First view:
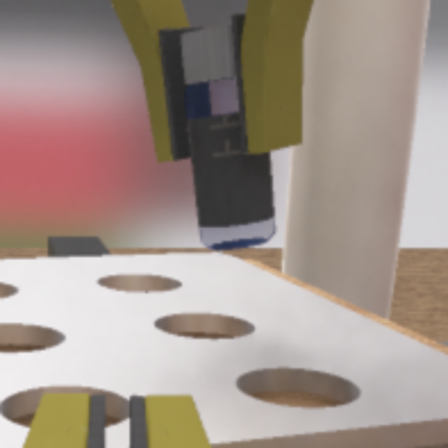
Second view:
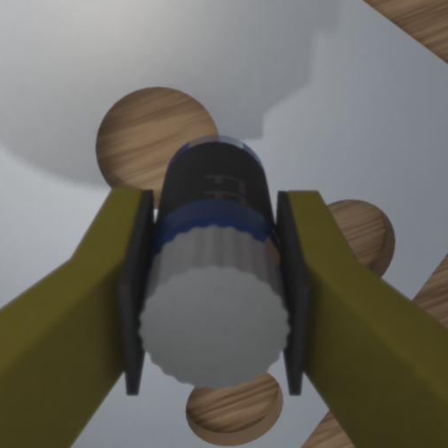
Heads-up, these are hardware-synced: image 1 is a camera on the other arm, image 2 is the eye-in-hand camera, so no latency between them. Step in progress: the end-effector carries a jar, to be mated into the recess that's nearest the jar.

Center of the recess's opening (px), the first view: x=204, y=325
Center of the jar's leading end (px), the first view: x=238, y=244
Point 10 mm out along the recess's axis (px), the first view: x=206, y=292
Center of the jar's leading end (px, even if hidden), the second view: x=215, y=181
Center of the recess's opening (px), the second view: x=159, y=150
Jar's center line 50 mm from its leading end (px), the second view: x=214, y=308
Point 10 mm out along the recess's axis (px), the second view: x=162, y=161
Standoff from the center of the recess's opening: 26 mm
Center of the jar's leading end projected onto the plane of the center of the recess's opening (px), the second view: x=200, y=150
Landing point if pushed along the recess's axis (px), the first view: x=231, y=332

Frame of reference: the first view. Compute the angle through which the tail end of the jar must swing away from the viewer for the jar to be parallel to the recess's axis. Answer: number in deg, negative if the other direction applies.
-1

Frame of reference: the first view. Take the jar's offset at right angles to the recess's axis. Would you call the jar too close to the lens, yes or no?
Yes

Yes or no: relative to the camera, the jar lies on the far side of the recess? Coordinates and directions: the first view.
No

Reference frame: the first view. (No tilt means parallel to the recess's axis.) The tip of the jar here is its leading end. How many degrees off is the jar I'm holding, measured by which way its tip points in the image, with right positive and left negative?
10°

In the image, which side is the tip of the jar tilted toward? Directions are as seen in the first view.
Right
